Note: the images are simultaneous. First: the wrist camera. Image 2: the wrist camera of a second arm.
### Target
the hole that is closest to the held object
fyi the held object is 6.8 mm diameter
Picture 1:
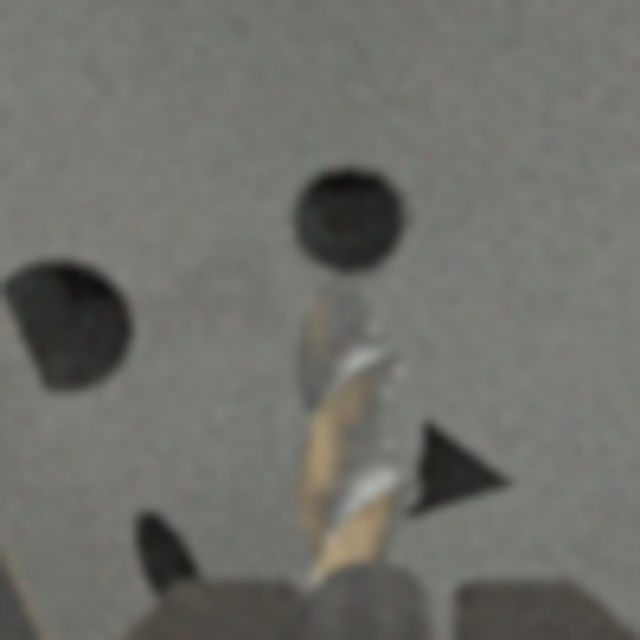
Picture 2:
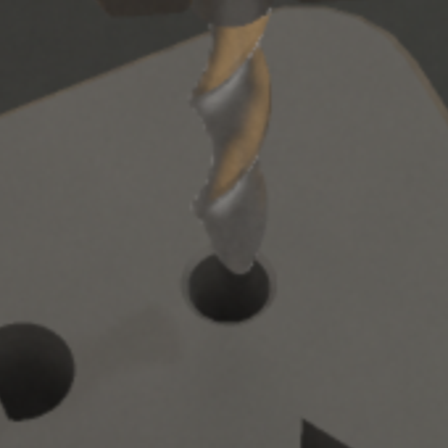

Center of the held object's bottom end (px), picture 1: [349, 320]
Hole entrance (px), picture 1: [349, 224]
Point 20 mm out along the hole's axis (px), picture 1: [350, 338]
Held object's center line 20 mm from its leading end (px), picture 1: [357, 457]
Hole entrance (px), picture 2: [228, 283]
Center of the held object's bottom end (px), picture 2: [228, 242]
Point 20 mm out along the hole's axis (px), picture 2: [225, 170]
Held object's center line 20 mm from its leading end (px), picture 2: [229, 122]
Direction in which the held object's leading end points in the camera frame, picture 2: [0.05, 0.54, 0.84]
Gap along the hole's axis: 11.5 mm
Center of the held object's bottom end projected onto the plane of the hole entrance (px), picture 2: [230, 305]
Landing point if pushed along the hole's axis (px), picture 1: [348, 256]
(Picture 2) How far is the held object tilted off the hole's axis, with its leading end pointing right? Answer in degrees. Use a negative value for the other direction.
-1
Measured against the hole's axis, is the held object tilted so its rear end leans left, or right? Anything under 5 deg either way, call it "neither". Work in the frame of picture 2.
neither
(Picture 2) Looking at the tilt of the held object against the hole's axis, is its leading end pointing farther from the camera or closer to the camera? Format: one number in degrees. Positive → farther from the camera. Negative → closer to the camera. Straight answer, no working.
1
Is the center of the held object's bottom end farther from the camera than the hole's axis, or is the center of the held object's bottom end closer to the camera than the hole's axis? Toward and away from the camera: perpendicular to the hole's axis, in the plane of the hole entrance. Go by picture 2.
Closer
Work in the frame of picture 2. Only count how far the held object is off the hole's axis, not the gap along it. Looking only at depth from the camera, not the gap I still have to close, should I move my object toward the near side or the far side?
Toward the far side.
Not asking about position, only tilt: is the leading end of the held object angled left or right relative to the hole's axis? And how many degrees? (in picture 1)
1 deg left
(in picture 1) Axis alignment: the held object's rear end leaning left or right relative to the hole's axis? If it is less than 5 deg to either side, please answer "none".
none
